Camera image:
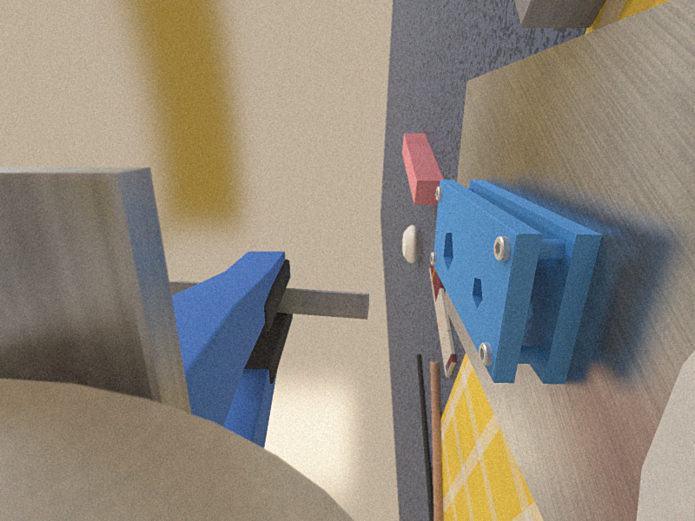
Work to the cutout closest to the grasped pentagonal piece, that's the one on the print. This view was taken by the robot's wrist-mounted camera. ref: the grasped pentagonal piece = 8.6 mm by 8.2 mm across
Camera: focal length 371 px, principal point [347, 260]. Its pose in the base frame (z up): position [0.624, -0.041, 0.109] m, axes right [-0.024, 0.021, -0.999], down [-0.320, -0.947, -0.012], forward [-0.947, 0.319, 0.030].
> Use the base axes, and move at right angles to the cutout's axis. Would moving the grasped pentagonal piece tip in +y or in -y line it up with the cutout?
+y

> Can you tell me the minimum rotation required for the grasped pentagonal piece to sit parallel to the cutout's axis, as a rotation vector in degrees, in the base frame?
[4, 5, 0]

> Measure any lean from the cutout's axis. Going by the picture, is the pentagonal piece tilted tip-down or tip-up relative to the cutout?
tip-down

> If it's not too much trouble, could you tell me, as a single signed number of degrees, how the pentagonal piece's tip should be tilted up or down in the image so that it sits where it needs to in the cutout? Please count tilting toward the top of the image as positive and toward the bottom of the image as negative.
+3°

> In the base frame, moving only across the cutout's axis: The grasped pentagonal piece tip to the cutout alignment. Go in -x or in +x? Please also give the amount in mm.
+x, 3.5 mm

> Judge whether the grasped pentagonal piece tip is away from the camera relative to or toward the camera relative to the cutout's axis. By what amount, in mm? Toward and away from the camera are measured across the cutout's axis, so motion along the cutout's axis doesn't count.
Away, 2.5 mm

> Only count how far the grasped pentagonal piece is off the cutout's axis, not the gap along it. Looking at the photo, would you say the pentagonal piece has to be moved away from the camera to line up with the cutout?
No

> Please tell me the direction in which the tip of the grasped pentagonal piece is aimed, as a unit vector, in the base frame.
[0.08, -0.07, -0.99]

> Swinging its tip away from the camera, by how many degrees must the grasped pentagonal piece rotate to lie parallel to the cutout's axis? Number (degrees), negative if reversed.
+6

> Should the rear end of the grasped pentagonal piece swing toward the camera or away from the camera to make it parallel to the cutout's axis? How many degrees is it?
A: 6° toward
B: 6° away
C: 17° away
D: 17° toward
A

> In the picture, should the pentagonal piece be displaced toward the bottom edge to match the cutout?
No

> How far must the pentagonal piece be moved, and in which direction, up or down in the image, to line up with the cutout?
4.7 mm up

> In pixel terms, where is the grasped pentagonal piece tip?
[368, 305]

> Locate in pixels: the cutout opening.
[477, 292]

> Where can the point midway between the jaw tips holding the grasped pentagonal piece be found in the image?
[269, 290]

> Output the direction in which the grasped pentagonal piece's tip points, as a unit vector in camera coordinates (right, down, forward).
[0.99, 0.05, -0.13]

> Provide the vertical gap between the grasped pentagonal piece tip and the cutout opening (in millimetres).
34.1 mm

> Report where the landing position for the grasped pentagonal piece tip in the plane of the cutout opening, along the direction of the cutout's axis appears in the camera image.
[475, 307]

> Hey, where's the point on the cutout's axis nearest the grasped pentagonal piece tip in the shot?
[368, 290]

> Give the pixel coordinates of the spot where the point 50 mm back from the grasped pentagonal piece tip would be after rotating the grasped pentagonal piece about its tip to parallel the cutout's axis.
[214, 303]
